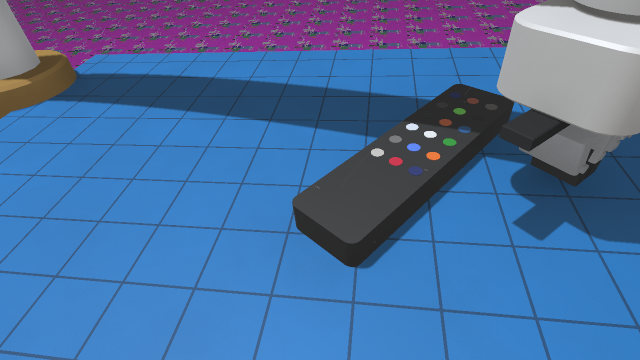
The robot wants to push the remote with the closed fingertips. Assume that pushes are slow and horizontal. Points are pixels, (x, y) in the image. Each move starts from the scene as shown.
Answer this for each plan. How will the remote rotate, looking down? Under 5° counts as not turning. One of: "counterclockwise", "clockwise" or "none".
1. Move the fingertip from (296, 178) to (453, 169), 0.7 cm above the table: counterclockwise
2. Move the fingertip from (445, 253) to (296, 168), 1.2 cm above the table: clockwise
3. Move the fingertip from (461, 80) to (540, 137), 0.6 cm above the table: clockwise
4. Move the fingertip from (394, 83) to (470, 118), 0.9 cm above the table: clockwise
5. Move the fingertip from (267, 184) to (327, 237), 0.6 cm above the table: counterclockwise
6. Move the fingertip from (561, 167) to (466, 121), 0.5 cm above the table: counterclockwise
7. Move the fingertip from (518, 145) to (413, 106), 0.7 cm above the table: counterclockwise
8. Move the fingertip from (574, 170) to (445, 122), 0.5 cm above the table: counterclockwise
